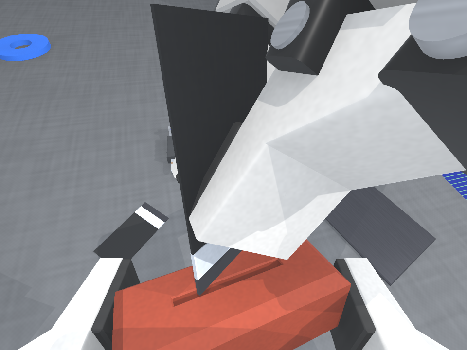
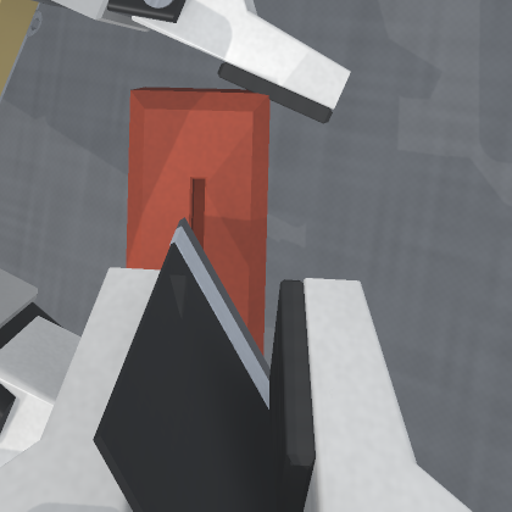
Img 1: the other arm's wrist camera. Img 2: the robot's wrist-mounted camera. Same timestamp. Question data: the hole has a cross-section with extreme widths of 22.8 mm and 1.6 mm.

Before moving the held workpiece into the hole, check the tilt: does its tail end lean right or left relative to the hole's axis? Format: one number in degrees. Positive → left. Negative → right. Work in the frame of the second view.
1
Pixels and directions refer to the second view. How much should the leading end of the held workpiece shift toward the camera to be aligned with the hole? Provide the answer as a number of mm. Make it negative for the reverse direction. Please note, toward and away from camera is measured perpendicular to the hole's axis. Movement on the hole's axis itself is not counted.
2
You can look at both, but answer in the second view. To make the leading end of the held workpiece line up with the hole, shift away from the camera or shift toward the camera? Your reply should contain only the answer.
toward
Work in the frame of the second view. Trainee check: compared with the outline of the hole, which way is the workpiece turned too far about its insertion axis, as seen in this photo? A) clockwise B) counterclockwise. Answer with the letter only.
B
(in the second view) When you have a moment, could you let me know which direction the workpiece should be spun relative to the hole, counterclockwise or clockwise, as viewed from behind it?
Clockwise
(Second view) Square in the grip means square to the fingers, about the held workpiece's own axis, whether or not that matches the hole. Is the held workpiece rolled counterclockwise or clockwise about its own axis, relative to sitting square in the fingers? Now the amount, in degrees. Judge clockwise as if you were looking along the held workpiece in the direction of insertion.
counterclockwise, 32°
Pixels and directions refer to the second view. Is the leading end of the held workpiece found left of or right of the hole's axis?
right
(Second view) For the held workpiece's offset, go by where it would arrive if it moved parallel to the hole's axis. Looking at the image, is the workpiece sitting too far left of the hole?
No
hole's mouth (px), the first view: [230, 279]
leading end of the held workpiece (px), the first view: [234, 256]
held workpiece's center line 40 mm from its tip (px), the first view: [225, 40]
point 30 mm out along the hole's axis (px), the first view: [218, 135]
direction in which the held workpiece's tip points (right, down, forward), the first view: [0.03, 0.88, 0.47]
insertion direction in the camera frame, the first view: [0.05, 0.88, 0.46]
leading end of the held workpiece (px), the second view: [226, 296]
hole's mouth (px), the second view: [196, 269]
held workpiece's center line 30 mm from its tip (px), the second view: [215, 457]
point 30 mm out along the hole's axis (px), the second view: [171, 403]
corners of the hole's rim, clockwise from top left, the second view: [192, 178], [205, 179], [200, 360], [188, 359]
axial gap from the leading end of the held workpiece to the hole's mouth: 2 mm
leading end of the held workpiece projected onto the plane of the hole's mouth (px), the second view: [226, 291]
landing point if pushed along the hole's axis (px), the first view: [235, 261]
